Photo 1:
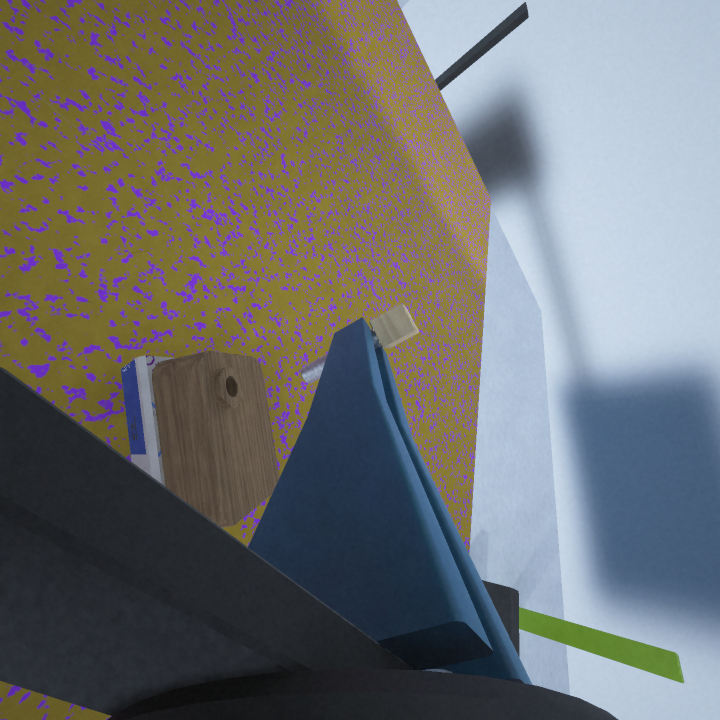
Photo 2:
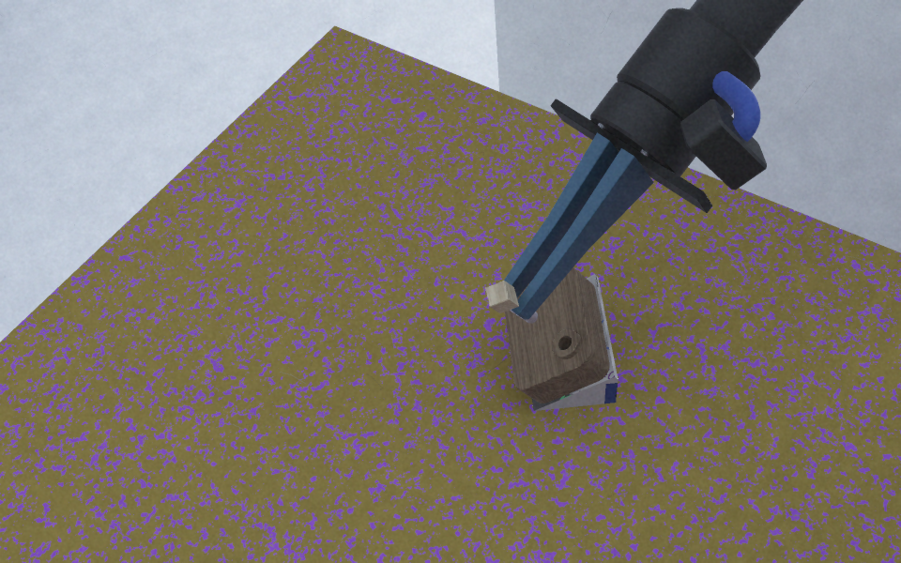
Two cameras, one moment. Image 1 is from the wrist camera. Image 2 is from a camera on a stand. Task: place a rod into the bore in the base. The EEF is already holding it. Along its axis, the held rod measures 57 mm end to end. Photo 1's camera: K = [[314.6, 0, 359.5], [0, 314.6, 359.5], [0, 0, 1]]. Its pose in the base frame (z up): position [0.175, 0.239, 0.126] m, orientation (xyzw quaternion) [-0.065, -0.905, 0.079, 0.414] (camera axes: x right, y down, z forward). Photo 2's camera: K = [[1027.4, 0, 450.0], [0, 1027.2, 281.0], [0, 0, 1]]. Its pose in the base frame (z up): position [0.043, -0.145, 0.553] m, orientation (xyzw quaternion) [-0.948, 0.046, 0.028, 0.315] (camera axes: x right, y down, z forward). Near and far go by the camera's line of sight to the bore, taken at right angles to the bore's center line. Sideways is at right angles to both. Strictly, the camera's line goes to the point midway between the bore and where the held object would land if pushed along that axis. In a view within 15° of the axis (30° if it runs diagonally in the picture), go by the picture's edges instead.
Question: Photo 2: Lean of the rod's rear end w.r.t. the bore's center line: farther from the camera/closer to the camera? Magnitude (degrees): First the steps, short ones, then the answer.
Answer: Tip at [531, 317]
50 mm back along its center line: [501, 296]
If it were straight, that would be at [487, 282]
The difference has a component of 17.4 px closer to the camera
At about 1.14 px/mm, that's 17.4 / 1.14 = 15.3 mm
Its rear end leans asin(15.3 / 50) = 18° that way, so its tip points farther from the camera
Answer: 18° closer
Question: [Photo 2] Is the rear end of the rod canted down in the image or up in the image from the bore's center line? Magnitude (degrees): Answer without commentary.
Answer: 2° down
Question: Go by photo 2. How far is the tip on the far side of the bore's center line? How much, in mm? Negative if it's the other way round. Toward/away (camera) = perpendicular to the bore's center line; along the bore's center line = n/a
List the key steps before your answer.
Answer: Photo 2: tip at [531, 317], bore at [564, 342]
Photo 1: tip at [305, 376], bore at [232, 386]
Let g be the gap along the axis, d the offset away from photo 2's camera, and s the offset downward in photo 2
s ≈ -0.1 mm
In photo 2 it looks 26.4 mm out along the axis: 0.66 g + 0.75 d = 26.4
In photo 1 it looks 1.9 mm across the axis (down is positive): 0.86 d - 0.5 s = 1.9
Solving: g = 37.6 mm, d = 2.2 mm
Answer: 2.2
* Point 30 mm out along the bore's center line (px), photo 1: [289, 375]
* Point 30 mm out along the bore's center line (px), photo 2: [540, 323]
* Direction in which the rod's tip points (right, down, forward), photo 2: [0.43, 0.27, 0.86]
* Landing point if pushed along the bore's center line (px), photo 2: [562, 340]
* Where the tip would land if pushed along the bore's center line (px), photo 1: [234, 390]
